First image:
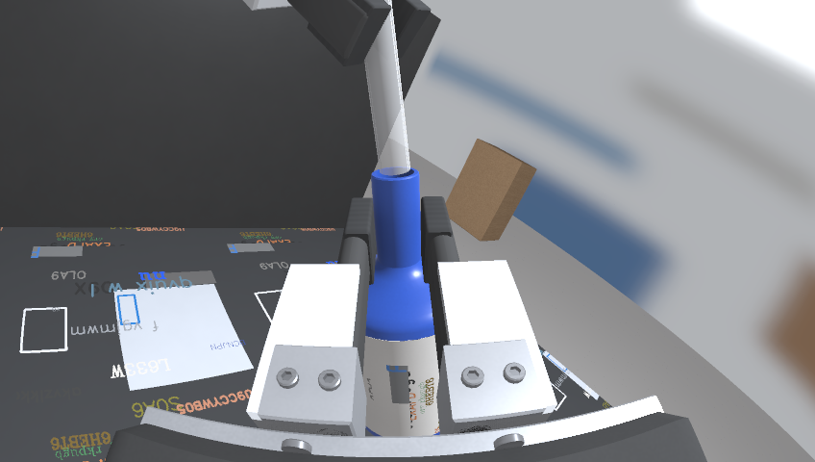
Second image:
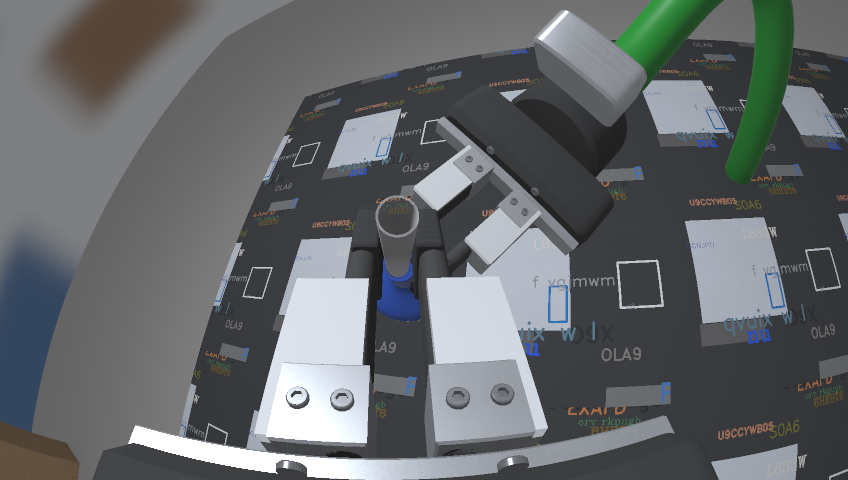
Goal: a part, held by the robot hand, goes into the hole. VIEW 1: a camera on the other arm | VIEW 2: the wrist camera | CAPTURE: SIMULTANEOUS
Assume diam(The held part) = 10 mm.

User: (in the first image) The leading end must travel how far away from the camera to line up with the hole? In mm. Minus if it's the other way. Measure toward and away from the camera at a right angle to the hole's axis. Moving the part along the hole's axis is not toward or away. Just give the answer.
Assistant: -1.0

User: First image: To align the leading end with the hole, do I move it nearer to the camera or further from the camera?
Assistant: nearer

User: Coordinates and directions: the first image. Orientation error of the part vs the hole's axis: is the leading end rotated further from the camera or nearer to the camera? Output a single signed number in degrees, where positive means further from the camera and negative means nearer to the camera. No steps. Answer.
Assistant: 4

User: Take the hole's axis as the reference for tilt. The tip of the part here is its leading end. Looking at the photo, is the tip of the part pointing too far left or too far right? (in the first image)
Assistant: It's pointing too far right.

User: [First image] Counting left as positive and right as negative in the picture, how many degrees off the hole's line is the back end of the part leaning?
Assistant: 4°
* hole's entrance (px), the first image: (394, 172)
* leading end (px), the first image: (395, 169)
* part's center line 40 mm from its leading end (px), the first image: (379, 45)
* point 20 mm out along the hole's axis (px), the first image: (391, 110)
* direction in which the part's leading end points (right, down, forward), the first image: [0.11, 0.87, 0.47]
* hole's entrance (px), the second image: (399, 265)
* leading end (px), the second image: (397, 266)
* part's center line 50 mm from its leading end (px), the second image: (397, 243)
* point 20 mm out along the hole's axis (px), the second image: (394, 257)
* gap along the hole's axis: 0.6 mm
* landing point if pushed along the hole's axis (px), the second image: (397, 266)
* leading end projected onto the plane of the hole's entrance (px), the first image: (395, 171)

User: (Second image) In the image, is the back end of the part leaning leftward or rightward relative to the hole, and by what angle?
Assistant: Rightward, 6°

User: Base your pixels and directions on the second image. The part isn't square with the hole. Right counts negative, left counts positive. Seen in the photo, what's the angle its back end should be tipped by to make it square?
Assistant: 6°
